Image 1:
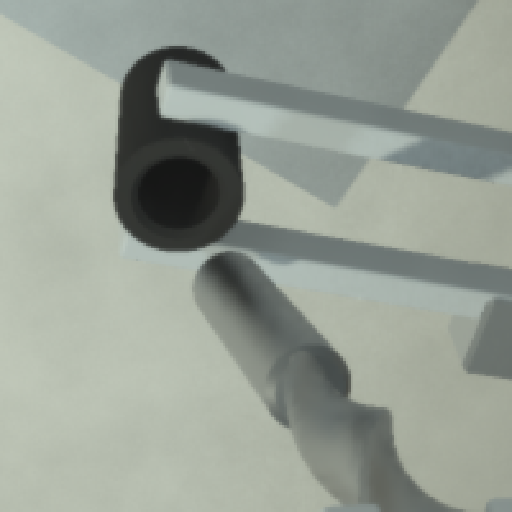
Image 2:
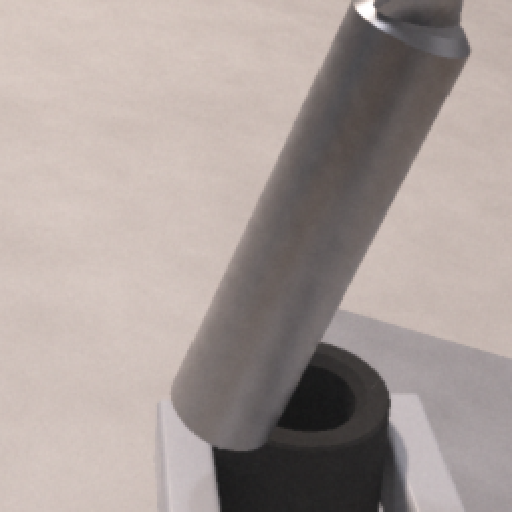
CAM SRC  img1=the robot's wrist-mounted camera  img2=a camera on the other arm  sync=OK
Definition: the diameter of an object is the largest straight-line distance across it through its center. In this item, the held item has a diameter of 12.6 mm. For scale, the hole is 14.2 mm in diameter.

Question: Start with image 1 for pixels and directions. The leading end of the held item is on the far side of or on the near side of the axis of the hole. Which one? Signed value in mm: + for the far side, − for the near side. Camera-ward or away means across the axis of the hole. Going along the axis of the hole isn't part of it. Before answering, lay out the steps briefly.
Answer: Image 1: leading end at (226, 284), hole at (179, 197)
Image 2: leading end at (218, 415), hole at (301, 388)
Let g be the gap along the axis, d the offset away from image 1's camera, and s the offset to the right in image 1
s ≈ 7.5 mm
In image 1 it looks 15.4 mm out along the axis: 0.49 g + 0.87 d - 0.03 s = 15.4
In image 2 it looks -4.0 mm out along the axis: 0.81 g - 0.3 d - 0.51 s = -4.0
Solving: g = 5.3 mm, d = 15.0 mm
=> 15.0
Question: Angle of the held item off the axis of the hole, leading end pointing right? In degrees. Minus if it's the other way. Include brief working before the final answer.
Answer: Leading end at (226, 284)
50 mm back along its center line: (304, 382)
If it were straight, that would be at (240, 477)
The difference has a component of 67.4 px right
At about 7.09 px/mm, that's 67.4 / 7.09 = 9.5 mm
Its tail end leans asin(9.5 / 50) = 11° that way, so its leading end points left
=> -11
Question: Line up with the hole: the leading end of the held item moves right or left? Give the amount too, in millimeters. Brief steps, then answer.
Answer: Leading end at (226, 284), hole at (179, 197)
Gap along the axis ≈ 5.2 mm
Pushed straight in, it lands at (225, 268)
Its miss has a component of 42.8 px right
Scale that way ≈ 5.72 px/mm
Offset = 42.8 / 5.72 = 7.5 mm
=> Left, 7.5 mm
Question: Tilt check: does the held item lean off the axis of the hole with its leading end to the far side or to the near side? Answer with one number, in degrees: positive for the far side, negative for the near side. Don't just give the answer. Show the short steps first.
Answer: Leading end at (226, 284)
50 mm back along its center line: (304, 382)
If it were straight, that would be at (240, 477)
The difference has a component of 77.1 px to the near side
At about 5.75 px/mm, that's 77.1 / 5.75 = 13.4 mm
Its tail end leans asin(13.4 / 50) = 16° that way, so its leading end points to the far side
=> 16
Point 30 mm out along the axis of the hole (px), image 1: (180, 292)
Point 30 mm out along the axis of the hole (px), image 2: (318, 174)
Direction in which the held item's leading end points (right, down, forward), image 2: [-0.36, 0.86, 0.36]
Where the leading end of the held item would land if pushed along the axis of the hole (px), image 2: (216, 453)
